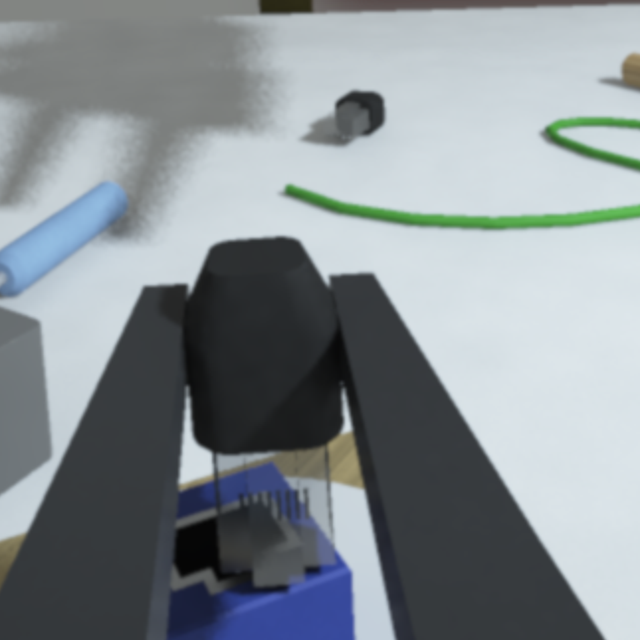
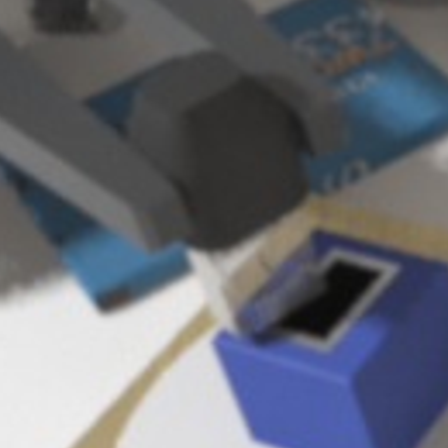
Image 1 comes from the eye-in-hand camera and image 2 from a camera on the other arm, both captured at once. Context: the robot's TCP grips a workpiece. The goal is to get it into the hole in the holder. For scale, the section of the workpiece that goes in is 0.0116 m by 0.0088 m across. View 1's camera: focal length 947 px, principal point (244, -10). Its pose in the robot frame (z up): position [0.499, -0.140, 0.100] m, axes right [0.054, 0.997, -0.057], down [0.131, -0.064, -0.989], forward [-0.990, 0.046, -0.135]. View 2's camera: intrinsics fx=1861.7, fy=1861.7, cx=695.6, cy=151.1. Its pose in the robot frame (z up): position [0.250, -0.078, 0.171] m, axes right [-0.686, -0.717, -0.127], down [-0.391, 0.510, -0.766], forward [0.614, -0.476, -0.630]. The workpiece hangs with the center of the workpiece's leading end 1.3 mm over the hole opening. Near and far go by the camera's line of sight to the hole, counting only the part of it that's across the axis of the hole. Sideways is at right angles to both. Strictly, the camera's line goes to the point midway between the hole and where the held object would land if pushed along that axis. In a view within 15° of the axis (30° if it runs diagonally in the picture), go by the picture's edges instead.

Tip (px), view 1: (277, 546)
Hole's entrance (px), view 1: (223, 537)
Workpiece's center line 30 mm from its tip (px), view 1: (257, 275)
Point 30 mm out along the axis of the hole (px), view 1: (206, 275)
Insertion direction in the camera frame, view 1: [0.06, 0.99, 0.13]
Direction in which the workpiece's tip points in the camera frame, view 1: [0.07, 0.99, 0.14]
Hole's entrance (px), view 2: (330, 298)
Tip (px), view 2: (269, 302)
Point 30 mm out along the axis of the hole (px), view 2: (259, 95)
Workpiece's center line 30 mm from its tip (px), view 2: (195, 96)
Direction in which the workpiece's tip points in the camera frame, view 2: [0.12, 0.77, 0.62]
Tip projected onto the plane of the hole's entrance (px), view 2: (273, 311)
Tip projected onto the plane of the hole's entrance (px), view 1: (278, 558)

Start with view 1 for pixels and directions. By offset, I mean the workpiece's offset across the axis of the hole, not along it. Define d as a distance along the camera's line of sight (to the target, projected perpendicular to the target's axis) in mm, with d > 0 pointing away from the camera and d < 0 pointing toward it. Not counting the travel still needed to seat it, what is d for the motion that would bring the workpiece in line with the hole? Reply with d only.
3.7

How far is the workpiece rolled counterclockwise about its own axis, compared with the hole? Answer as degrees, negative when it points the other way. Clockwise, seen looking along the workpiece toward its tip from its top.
-21.7

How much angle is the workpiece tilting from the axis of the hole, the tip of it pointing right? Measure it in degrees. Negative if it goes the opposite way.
0.9

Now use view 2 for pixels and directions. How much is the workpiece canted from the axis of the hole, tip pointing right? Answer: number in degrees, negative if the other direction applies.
-0.8
